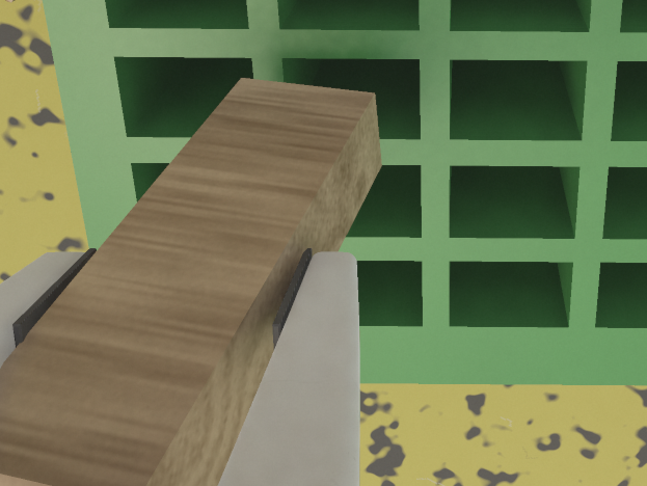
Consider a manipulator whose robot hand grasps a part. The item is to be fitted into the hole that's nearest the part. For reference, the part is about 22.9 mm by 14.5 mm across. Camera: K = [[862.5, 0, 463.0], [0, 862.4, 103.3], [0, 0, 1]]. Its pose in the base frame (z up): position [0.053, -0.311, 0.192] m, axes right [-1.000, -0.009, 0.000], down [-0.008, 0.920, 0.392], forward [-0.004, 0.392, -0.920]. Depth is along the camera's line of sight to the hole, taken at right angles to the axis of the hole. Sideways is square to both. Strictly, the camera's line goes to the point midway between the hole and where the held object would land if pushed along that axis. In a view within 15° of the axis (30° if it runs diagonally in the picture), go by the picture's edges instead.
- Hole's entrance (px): (352, 99)
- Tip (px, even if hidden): (314, 118)
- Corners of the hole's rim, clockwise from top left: (281, 58), (419, 59), (420, 139), (288, 138)
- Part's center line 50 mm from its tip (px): (159, 355)
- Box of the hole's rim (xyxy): [281, 58, 420, 139]
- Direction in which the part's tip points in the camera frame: [0.23, -0.55, 0.80]
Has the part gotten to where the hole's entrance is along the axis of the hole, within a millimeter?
No
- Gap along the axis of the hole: 9.3 mm
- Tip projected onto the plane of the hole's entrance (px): (322, 97)
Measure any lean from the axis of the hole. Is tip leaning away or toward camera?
toward
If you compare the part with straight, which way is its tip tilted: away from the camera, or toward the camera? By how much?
Toward the camera, 15 degrees
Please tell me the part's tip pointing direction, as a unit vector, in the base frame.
[-0.23, -0.19, -0.95]
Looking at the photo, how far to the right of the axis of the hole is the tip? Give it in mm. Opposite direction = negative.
-5.0
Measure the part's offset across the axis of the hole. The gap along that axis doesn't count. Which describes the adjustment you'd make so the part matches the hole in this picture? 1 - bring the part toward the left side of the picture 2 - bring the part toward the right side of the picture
2
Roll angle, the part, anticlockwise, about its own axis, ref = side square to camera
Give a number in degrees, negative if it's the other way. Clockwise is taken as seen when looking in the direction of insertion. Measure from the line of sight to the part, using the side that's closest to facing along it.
33
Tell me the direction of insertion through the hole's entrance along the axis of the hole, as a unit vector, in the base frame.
[0.00, 0.00, -1.00]
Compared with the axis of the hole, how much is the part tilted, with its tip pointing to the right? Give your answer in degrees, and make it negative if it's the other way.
9
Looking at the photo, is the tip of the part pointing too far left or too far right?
It's pointing too far right.
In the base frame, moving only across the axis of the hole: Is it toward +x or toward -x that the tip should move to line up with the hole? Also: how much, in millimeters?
-x, 5.2 mm
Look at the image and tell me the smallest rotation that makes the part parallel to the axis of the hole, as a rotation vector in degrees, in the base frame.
[11, -13, 0]
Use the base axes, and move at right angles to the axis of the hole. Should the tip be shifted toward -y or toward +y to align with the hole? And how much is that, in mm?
+y, 0.4 mm
